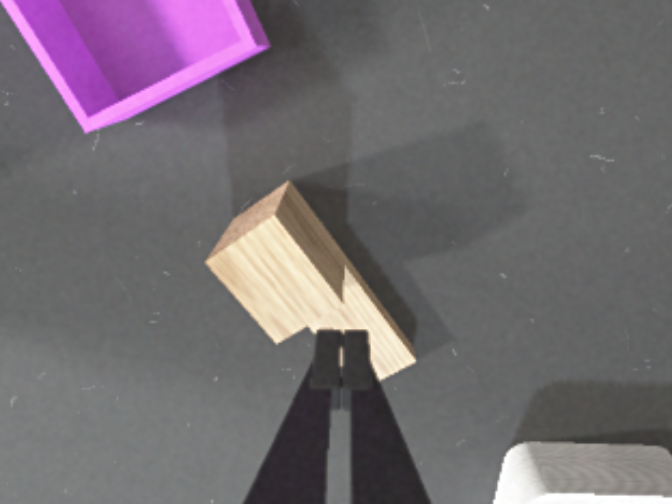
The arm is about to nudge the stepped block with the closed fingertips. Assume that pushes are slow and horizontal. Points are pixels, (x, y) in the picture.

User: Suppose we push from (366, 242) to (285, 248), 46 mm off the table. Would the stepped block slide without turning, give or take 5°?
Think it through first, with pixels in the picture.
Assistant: In the picture, it goes mostly left.
The center of mass is at (304, 278). Projected to the push's height, it's at (300, 303).
The push's line passes above the center of mass.
Pushing left, above the center of mass, turns it counterclockwise.
Answer: No
